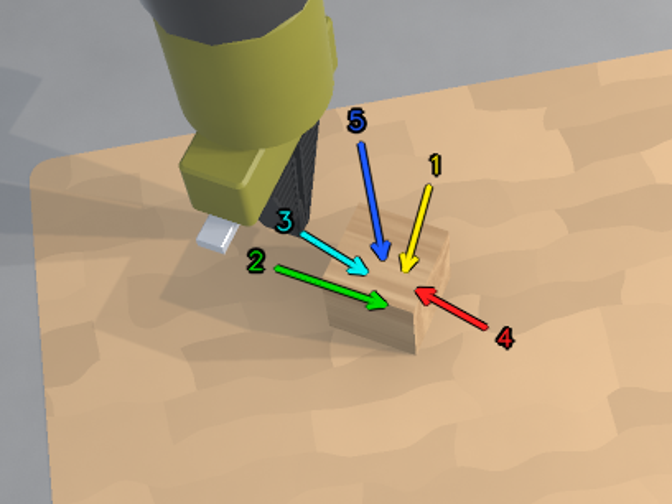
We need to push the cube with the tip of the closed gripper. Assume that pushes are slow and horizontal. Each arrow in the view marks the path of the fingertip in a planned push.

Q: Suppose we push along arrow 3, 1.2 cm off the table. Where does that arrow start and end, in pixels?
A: From [303, 234] to [364, 271]

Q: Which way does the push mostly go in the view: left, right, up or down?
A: right

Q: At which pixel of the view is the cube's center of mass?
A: [387, 279]

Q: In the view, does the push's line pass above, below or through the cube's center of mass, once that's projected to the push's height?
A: Through it

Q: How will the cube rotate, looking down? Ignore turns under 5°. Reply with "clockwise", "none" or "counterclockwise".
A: none
